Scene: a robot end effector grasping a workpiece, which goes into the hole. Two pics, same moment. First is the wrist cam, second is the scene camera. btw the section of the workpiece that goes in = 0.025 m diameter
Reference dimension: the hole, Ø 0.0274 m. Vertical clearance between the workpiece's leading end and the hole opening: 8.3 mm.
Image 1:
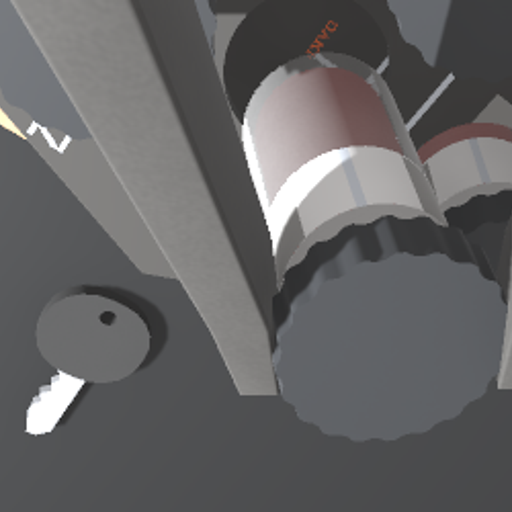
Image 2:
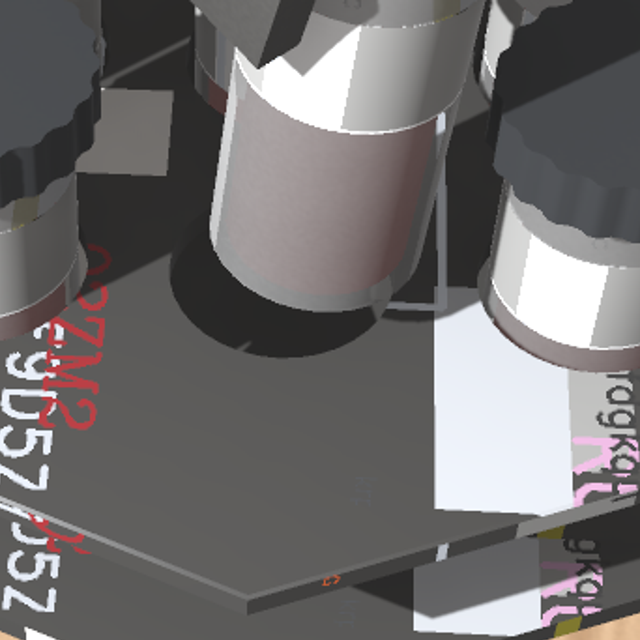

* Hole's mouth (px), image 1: (307, 75)
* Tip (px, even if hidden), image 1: (319, 126)
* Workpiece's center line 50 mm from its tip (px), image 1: (385, 325)
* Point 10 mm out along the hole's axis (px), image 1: (312, 107)
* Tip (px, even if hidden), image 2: (314, 240)
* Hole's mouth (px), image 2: (281, 271)
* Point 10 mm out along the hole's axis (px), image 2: (286, 213)
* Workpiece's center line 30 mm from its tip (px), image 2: (354, 35)
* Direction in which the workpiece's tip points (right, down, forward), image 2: [-0.07, 0.57, 0.82]
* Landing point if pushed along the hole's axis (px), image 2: (310, 288)
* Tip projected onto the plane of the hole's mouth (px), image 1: (314, 100)
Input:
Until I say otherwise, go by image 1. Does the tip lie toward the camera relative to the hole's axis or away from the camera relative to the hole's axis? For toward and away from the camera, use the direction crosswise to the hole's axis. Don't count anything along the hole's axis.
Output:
Away
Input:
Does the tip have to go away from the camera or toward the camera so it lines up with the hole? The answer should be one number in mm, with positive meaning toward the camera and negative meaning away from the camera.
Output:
4
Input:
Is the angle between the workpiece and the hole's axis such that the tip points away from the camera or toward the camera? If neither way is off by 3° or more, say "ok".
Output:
ok
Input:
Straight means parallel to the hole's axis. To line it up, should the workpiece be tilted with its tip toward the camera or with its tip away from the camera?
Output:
Tilt it 2° with its tip away from the camera.
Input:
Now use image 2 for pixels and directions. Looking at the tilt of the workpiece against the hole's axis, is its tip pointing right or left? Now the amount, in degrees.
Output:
Left, 5°
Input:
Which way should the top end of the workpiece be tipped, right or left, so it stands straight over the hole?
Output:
It should be tipped left.
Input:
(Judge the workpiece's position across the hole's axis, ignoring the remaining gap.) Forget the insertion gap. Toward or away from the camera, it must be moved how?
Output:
Away from the camera
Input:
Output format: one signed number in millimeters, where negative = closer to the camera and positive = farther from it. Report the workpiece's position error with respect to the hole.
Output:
-2
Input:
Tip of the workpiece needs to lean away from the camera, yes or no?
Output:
Yes
